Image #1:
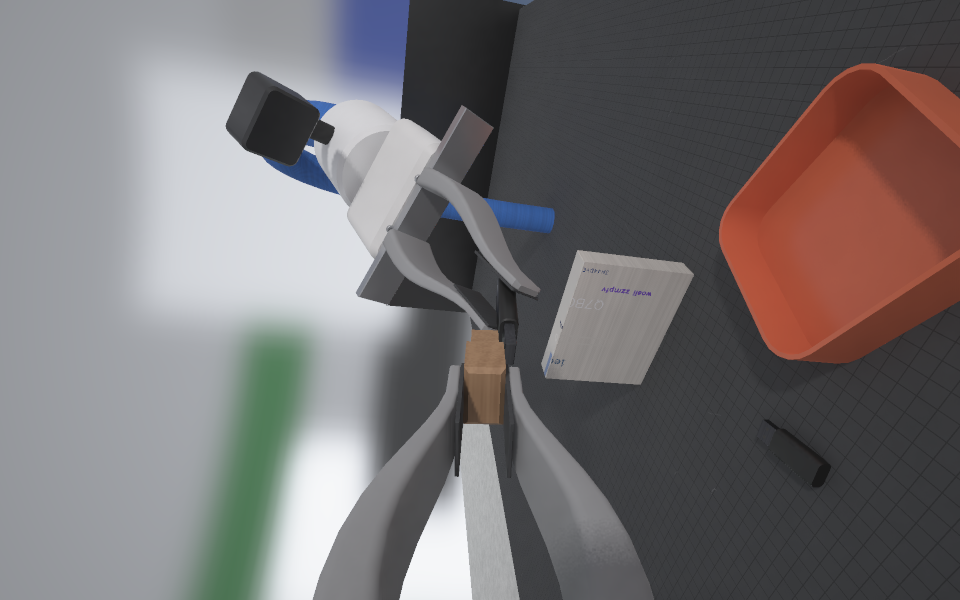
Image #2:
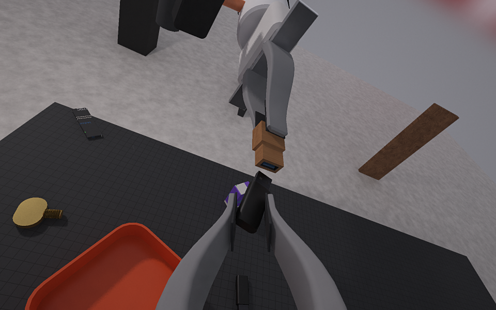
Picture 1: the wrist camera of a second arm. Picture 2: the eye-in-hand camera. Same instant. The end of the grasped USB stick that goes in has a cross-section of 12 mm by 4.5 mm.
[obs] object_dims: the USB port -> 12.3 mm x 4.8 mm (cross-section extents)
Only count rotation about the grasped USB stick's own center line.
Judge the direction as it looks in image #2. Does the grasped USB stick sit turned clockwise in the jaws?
Yes

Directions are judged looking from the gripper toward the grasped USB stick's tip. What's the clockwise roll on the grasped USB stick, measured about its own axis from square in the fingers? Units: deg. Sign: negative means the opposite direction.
30.8

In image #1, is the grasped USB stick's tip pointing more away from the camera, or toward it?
Toward

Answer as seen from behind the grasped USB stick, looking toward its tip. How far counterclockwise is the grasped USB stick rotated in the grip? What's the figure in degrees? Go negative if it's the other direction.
-30.8

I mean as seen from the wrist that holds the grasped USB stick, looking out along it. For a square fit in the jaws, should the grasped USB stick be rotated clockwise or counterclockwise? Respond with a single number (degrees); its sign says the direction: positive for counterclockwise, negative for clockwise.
30.8

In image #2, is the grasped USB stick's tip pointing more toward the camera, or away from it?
Away
